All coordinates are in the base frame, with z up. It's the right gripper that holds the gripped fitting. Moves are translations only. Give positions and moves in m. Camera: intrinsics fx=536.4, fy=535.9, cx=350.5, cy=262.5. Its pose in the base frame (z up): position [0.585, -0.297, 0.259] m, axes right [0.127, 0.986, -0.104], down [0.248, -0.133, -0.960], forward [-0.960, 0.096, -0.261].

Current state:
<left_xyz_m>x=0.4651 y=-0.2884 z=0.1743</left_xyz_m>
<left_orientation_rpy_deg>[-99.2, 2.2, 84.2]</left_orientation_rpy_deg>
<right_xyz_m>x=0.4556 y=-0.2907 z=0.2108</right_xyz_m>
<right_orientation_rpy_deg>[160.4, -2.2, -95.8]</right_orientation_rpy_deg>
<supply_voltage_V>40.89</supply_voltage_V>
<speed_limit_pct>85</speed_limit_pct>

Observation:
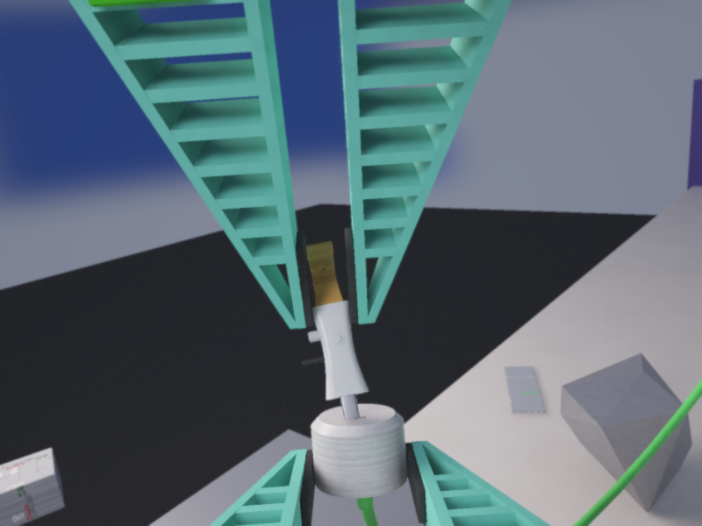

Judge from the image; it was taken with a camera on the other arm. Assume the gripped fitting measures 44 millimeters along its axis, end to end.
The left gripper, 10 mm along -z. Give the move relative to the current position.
x=0.0000 y=0.0000 z=-0.0100
